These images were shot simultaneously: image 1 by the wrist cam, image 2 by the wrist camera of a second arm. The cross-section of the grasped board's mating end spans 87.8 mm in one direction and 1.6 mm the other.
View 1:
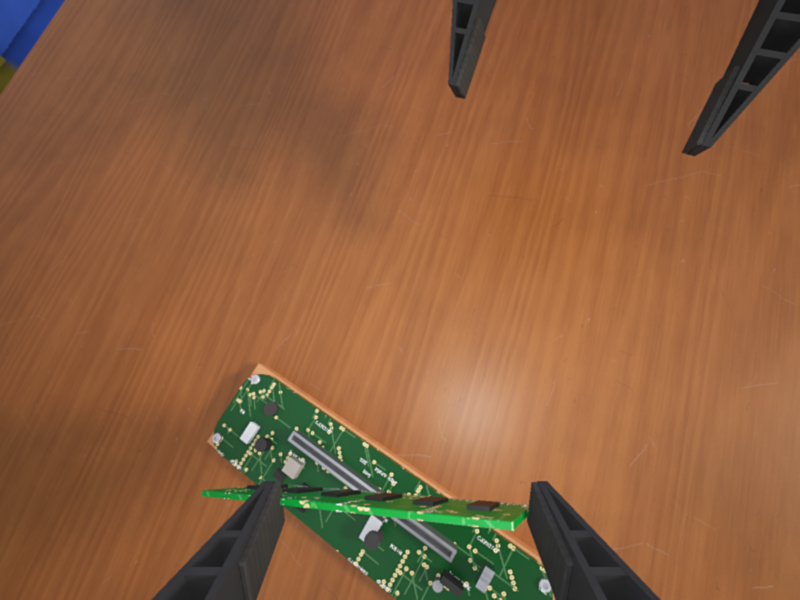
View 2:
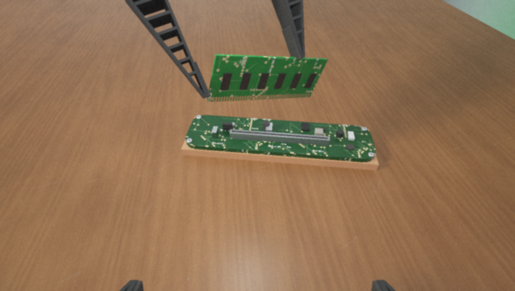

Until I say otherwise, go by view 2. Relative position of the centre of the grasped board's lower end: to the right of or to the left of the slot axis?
Left

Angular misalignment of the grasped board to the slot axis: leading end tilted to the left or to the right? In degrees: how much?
Left, 15 degrees

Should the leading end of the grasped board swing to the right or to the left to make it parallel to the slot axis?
Right

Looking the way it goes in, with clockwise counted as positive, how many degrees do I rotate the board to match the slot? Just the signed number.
+31

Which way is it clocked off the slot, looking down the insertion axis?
Counterclockwise

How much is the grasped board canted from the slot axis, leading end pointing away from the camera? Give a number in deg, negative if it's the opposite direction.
-2

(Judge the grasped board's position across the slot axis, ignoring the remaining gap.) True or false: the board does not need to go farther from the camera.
False

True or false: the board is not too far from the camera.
True
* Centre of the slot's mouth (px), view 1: (365, 491)
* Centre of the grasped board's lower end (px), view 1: (389, 495)
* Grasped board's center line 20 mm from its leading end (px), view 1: (358, 501)
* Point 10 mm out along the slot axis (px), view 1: (359, 496)
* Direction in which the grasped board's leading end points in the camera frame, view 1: [0.40, 0.36, 0.84]
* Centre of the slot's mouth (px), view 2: (279, 134)
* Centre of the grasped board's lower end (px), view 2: (263, 98)
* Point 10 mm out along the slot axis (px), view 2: (280, 126)
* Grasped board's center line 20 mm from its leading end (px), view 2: (271, 75)
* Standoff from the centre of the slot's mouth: 51.3 mm
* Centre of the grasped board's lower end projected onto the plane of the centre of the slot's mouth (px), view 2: (261, 147)
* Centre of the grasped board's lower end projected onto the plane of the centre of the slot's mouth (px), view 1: (414, 472)

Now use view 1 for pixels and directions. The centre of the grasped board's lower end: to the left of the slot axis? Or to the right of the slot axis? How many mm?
Right, 22.2 mm
